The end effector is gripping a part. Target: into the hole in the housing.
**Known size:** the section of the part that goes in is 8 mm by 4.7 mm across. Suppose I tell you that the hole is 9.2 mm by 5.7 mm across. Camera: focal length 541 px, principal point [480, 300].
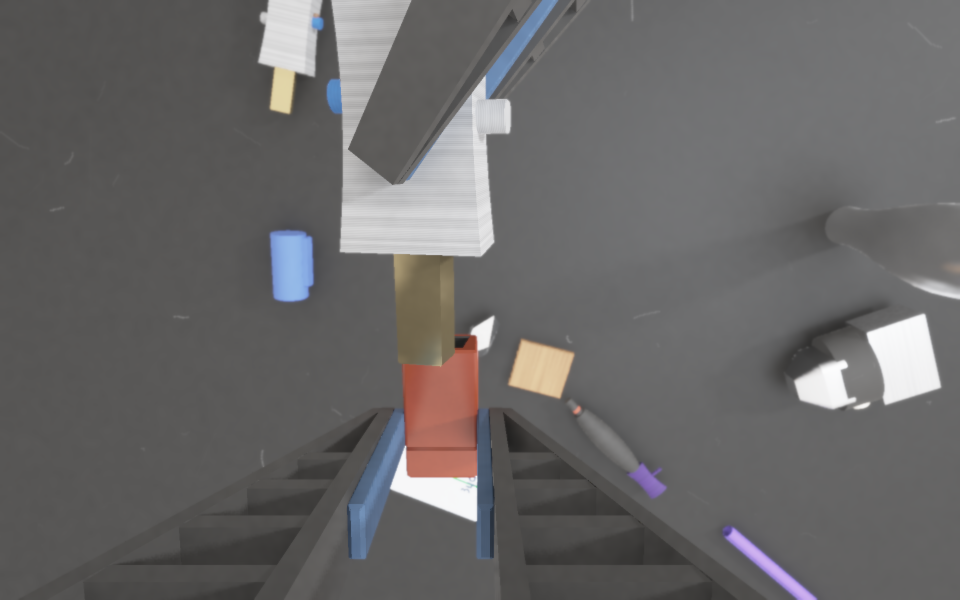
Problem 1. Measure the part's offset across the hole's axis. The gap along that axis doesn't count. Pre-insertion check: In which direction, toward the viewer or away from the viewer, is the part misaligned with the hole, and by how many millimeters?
Toward the viewer, 13.5 mm
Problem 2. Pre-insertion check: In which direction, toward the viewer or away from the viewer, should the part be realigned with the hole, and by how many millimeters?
Away from the viewer, 13.5 mm
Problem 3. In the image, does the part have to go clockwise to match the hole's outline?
No.
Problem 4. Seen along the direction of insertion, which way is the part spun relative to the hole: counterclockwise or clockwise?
It's spun clockwise.
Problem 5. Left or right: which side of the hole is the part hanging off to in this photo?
left
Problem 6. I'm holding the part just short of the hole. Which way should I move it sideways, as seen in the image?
Right.
